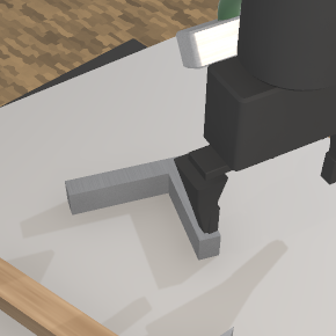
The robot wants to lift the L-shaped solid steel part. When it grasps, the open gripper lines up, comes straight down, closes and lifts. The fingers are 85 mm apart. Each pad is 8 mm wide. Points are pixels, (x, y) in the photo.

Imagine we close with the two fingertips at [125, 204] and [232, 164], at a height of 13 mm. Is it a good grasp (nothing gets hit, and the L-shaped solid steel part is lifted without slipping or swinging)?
Yes
